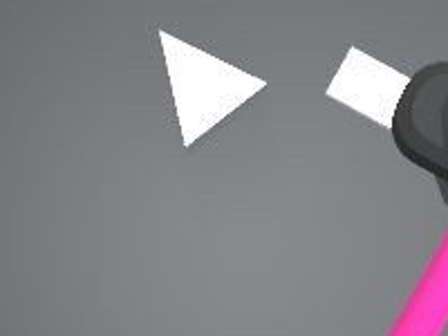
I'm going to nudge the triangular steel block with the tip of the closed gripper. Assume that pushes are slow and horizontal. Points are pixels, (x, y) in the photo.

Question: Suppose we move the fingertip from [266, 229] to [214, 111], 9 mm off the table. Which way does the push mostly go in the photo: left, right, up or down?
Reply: up

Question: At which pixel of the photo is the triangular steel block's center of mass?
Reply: [205, 92]

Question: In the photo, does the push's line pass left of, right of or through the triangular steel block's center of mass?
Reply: Through it

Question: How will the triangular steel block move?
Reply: It slides along with almost no turn.
